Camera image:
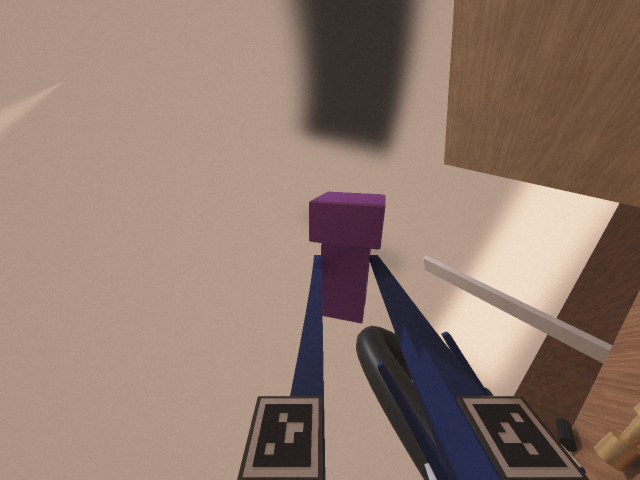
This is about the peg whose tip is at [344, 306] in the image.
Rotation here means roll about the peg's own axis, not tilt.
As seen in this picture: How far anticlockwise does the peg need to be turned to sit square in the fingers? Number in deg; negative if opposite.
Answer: 15.7
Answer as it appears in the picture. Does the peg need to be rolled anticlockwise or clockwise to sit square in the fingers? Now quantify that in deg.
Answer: anticlockwise, 15.7°
